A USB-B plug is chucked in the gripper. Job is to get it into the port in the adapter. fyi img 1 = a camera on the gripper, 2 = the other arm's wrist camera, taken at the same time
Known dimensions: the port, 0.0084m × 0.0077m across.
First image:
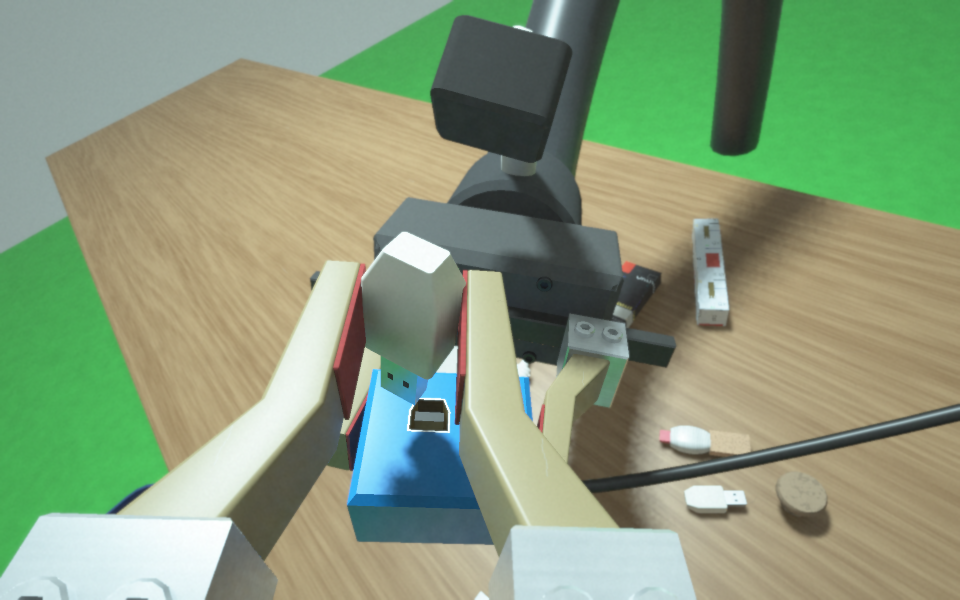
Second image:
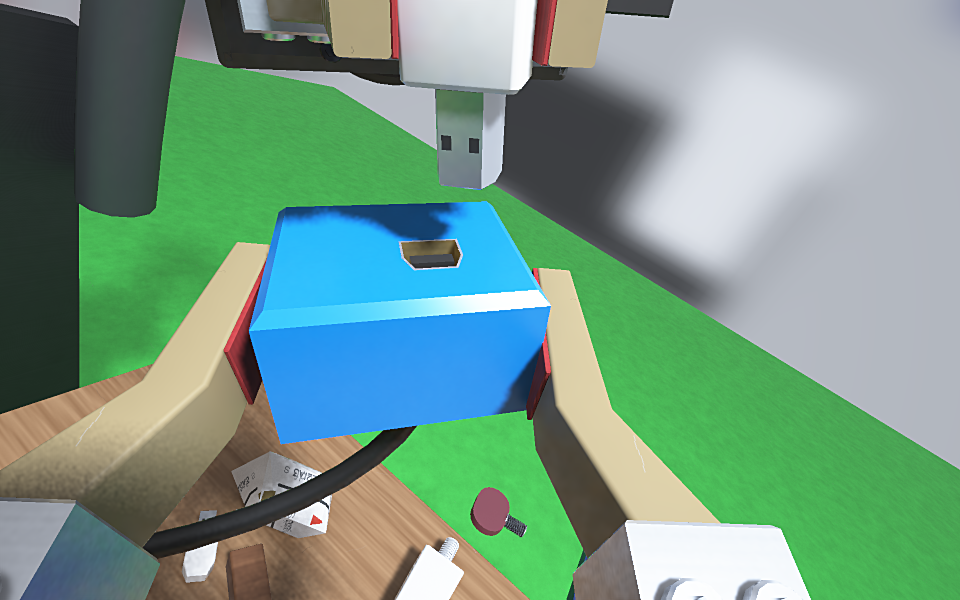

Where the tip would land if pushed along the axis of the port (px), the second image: [462, 252]

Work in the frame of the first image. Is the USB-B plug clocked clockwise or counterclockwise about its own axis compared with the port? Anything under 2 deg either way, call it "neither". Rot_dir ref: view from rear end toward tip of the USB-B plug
Clockwise
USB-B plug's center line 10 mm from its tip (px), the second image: [468, 100]
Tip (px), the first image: [407, 383]
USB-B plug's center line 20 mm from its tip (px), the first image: [412, 318]

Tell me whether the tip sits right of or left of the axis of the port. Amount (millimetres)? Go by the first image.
4.6 mm left

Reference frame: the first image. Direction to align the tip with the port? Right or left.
Right
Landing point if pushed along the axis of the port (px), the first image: [408, 413]
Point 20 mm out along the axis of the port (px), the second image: [434, 113]

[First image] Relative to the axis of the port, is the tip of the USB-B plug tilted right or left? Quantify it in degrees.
3 deg left
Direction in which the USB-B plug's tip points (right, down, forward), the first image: [-0.15, 0.69, 0.71]
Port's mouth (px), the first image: [429, 414]
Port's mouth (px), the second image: [432, 253]
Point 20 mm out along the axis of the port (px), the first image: [431, 359]
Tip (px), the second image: [467, 178]

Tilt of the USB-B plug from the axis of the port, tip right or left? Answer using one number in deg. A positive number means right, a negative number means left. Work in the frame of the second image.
3

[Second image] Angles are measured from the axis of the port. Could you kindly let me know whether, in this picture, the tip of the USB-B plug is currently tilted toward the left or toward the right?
The tip is tilted toward the right.
